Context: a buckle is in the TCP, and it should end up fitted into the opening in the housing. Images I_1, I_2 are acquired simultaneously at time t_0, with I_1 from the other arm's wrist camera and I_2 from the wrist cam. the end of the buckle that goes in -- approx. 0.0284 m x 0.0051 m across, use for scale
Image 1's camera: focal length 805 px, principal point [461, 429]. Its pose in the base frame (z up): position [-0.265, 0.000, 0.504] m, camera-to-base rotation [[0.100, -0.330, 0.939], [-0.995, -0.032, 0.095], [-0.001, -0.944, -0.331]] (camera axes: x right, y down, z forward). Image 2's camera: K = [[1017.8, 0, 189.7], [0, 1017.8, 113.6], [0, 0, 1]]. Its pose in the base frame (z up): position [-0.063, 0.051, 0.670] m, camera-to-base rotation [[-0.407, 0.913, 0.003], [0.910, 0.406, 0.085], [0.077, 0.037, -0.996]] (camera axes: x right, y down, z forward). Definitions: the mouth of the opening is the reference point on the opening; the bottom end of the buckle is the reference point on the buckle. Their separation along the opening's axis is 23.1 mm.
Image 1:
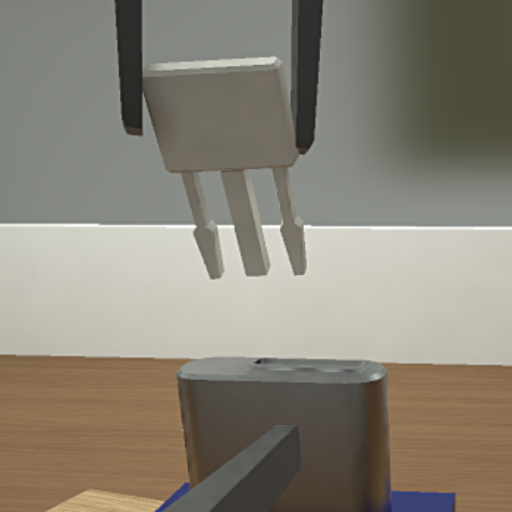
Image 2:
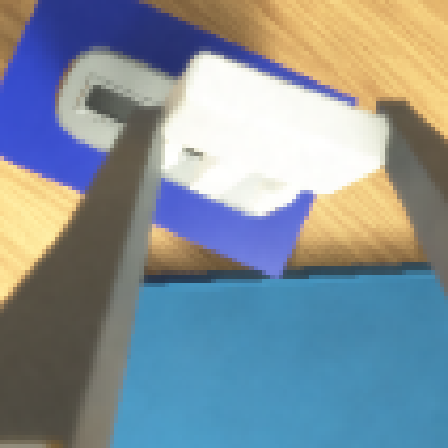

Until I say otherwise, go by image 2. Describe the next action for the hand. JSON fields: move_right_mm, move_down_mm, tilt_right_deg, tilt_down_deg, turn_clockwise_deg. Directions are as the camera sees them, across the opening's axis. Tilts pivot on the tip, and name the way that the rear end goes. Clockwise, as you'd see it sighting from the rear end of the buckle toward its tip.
{"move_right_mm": -10.3, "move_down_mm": -10.8, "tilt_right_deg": -9, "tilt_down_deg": 17, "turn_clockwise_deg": 5}
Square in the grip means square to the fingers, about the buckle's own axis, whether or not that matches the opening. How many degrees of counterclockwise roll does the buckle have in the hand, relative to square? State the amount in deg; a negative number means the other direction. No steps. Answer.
-17.4
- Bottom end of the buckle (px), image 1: [258, 272]
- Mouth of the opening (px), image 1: [308, 362]
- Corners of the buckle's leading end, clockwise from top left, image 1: [214, 270], [307, 266], [304, 275], [209, 279]
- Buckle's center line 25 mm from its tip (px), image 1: [237, 182]
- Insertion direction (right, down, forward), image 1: [0.00, 0.94, 0.33]
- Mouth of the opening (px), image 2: [149, 121]
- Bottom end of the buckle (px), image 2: [206, 181]
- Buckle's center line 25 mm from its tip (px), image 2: [241, 151]
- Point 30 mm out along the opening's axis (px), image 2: [155, 128]
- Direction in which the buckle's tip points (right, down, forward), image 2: [-0.23, 0.26, 0.94]
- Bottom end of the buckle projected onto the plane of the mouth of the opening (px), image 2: [196, 170]
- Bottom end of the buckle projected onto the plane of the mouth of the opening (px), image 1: [265, 356]
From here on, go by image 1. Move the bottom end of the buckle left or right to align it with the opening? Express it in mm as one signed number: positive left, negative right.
-11
